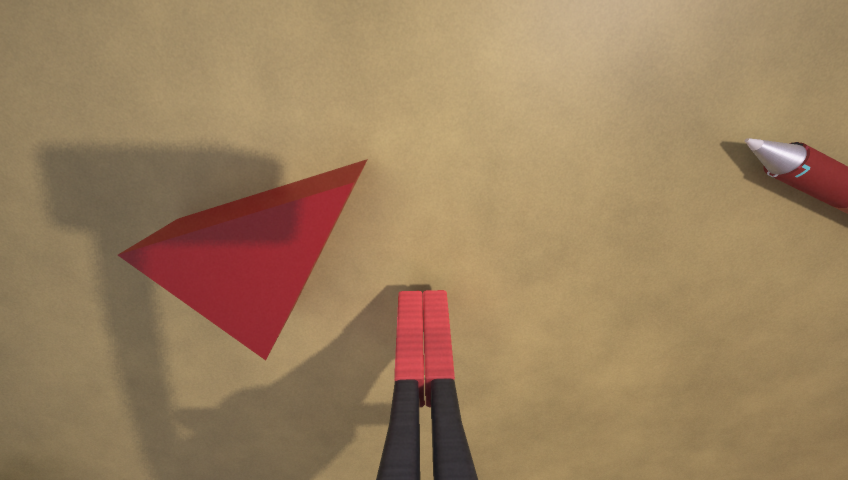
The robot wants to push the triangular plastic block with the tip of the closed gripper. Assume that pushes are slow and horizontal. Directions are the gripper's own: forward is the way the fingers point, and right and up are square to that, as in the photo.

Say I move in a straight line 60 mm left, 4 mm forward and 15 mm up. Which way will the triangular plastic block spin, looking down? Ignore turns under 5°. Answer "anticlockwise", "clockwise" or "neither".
clockwise

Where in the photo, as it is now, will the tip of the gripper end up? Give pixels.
[258, 276]

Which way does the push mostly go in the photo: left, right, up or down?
left

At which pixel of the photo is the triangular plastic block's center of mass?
[262, 252]
